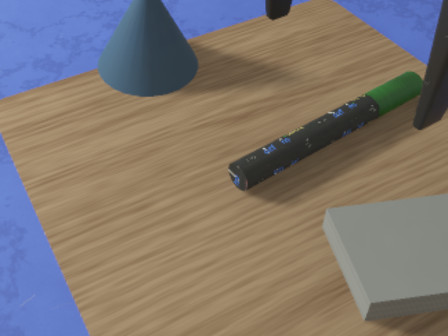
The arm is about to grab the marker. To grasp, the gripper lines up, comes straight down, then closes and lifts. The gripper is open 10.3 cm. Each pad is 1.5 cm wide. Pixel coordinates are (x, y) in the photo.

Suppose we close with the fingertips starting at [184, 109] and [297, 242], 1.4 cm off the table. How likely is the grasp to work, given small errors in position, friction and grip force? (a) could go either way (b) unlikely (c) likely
b
